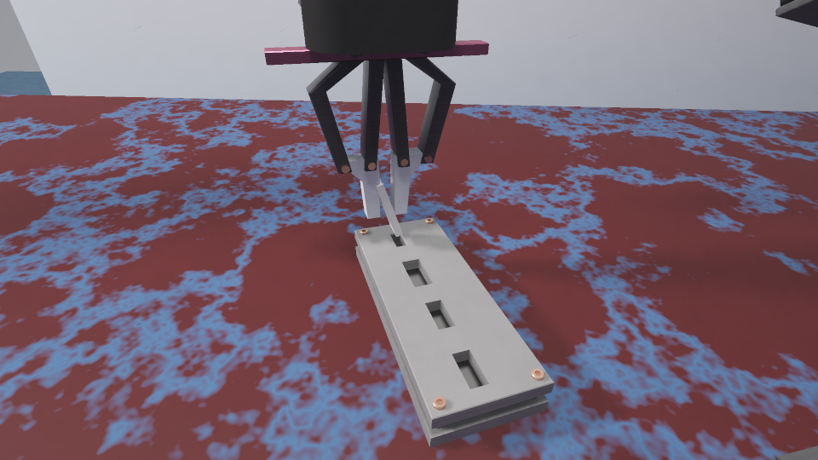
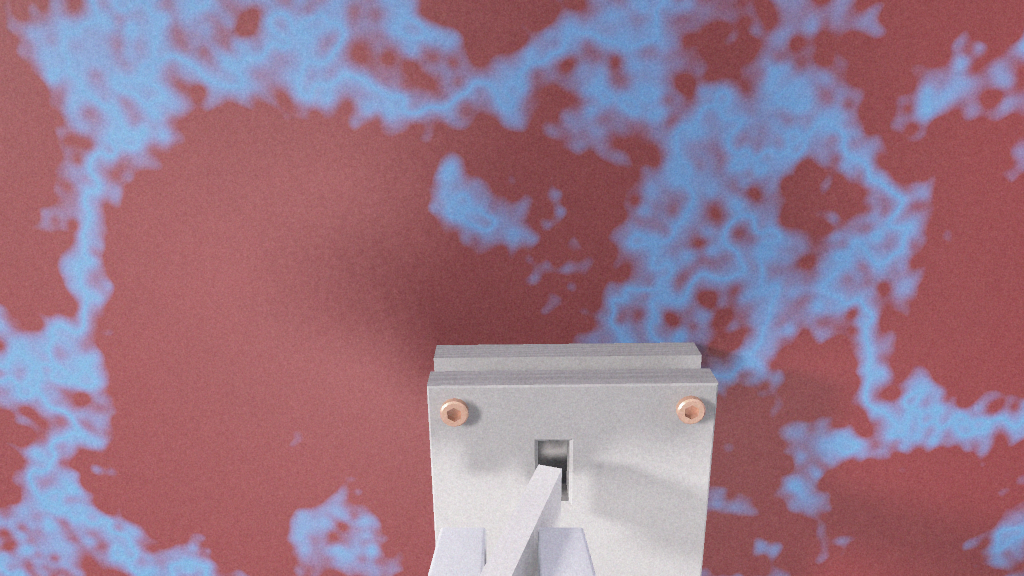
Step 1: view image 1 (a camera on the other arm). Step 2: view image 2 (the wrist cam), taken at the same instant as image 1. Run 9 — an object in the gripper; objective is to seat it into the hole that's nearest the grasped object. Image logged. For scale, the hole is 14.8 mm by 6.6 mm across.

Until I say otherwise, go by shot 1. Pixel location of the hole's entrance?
(398, 239)
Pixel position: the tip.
(397, 231)
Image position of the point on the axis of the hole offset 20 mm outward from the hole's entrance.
(398, 213)
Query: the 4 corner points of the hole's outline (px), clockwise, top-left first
(390, 234), (400, 232), (406, 244), (397, 246)
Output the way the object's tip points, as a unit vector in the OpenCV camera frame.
[0.28, 0.74, 0.61]
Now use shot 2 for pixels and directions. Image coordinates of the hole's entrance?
(553, 473)
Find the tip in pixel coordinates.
(550, 492)
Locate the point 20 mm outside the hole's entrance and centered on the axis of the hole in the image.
(559, 534)
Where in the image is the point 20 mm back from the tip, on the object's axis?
(520, 555)
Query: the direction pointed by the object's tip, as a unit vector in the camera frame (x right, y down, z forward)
[0.31, -0.31, 0.90]
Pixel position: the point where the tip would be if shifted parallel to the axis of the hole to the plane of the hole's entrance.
(548, 473)
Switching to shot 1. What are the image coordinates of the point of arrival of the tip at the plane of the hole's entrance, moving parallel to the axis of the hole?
(397, 239)
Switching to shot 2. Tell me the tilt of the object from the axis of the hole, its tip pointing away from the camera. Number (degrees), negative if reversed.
2
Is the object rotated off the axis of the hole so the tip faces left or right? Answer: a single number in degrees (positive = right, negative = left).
18
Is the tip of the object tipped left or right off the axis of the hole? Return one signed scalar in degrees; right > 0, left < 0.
18
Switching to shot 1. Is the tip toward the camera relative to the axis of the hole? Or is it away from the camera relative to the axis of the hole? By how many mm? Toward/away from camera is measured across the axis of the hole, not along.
toward, 0.3 mm
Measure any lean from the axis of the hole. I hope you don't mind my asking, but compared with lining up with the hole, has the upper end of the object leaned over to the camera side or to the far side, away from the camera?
Camera side
